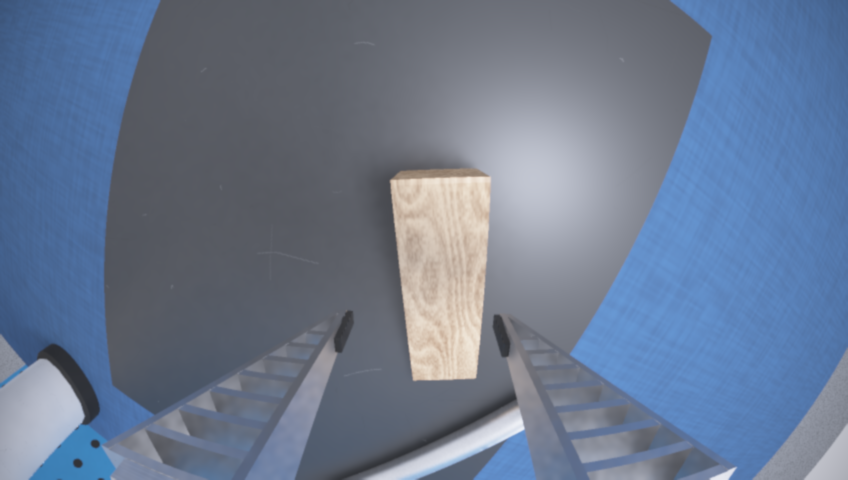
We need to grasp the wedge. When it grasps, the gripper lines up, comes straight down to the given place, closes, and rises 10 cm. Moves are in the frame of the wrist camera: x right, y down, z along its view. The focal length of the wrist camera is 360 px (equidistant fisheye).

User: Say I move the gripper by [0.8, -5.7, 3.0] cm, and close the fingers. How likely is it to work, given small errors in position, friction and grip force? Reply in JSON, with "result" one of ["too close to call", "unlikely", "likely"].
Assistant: {"result": "too close to call"}

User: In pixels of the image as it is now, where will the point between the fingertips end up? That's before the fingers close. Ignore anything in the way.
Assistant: [442, 170]

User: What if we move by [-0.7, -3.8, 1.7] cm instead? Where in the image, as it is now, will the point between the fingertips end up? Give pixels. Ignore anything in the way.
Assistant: [404, 212]
